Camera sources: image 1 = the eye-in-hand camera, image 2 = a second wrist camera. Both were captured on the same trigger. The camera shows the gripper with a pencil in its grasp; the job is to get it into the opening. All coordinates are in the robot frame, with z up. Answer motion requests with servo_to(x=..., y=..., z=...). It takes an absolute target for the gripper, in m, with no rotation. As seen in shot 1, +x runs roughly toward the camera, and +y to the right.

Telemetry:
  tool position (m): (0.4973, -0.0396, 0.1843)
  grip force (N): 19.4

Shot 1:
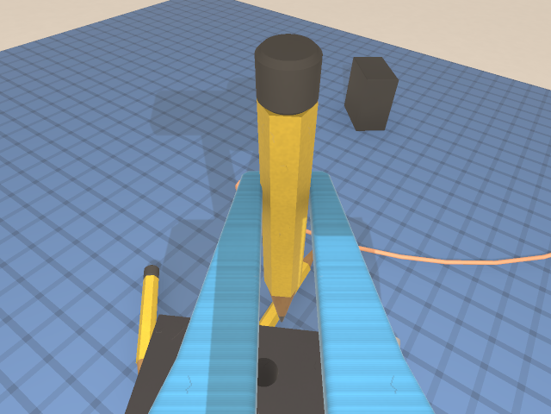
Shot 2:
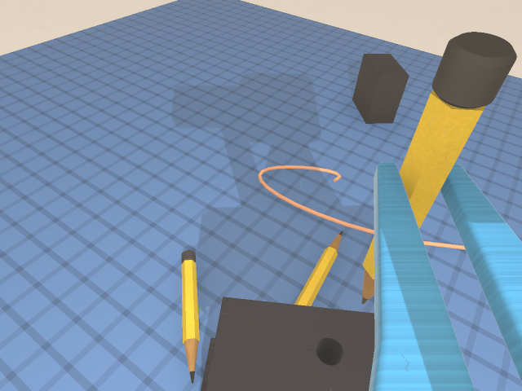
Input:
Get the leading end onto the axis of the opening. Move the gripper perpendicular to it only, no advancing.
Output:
servo_to(x=0.4978, y=-0.0443, z=0.1843)
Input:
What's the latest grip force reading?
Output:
19.4 N
